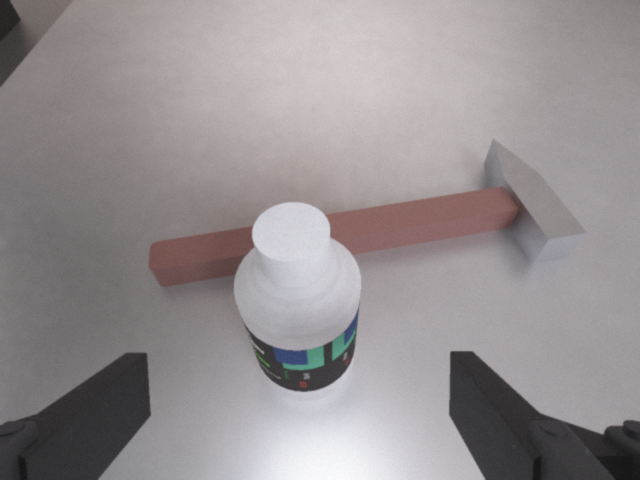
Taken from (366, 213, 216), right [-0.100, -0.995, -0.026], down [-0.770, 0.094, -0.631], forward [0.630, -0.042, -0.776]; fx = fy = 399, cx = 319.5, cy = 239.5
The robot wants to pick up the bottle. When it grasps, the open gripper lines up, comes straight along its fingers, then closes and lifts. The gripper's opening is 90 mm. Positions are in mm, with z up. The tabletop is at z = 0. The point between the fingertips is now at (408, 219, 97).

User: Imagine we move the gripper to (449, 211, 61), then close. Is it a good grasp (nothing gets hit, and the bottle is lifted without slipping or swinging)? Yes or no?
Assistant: Yes

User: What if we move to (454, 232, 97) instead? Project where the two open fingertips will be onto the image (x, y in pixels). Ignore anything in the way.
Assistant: (134, 265) and (376, 262)

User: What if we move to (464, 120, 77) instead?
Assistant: (414, 248) and (624, 246)

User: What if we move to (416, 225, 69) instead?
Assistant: (162, 392) and (409, 391)
